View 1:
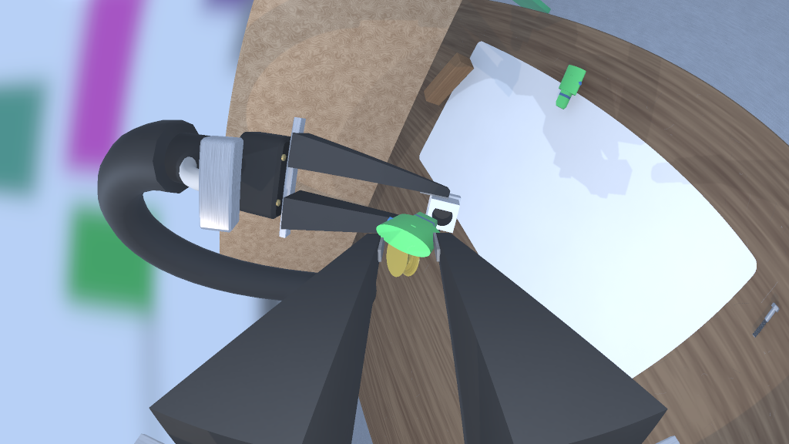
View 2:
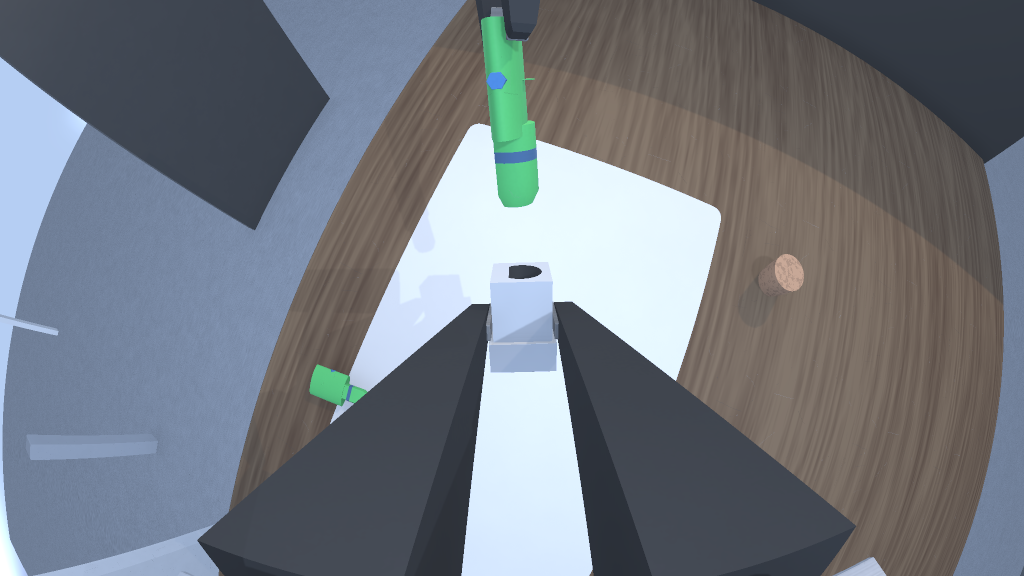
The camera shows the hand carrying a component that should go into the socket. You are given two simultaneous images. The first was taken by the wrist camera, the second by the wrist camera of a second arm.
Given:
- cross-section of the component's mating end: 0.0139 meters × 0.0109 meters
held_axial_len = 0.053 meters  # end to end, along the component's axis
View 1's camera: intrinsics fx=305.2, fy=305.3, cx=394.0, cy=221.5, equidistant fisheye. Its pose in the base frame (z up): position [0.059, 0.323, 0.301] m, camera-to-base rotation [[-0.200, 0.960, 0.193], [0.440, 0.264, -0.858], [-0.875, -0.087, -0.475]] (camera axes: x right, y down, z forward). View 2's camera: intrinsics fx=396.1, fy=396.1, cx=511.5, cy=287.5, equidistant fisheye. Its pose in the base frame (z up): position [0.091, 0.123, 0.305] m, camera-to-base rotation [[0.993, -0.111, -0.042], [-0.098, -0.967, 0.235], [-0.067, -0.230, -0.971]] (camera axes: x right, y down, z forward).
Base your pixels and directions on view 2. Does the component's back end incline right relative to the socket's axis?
no

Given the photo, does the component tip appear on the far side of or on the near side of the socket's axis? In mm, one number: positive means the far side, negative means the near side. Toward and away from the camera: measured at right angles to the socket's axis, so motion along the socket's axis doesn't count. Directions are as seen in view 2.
-9.3

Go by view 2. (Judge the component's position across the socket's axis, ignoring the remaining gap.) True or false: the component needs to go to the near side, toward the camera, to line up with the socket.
False

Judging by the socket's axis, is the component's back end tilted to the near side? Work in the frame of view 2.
yes

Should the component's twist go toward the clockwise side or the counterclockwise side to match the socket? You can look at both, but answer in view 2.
counterclockwise

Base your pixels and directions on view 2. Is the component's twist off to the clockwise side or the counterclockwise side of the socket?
clockwise
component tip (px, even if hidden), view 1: (427, 220)
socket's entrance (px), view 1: (442, 215)
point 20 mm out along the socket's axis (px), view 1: (441, 223)
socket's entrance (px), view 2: (521, 271)
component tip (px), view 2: (516, 201)
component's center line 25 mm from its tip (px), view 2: (509, 118)
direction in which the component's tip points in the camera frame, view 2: [0.08, 0.86, 0.51]
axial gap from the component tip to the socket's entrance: 25.4 mm
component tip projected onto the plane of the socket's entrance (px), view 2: (518, 281)
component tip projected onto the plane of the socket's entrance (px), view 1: (429, 211)
